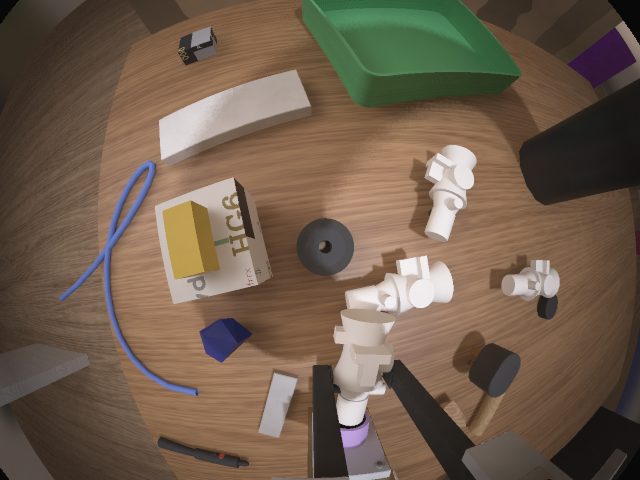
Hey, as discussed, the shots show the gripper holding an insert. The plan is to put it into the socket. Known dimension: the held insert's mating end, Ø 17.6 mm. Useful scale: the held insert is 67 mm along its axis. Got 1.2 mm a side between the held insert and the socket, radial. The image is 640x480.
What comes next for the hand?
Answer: Tilt the insert's back end 6 deg left, pivoting on its leading end. Move the insert 0.9 mm away from the camera. Then guide it straight in.
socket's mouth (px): (347, 417)
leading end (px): (348, 417)
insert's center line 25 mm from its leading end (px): (355, 384)
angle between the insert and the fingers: 89 deg
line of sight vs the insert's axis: 52 deg
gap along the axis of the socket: 1.1 mm
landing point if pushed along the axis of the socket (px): (348, 418)
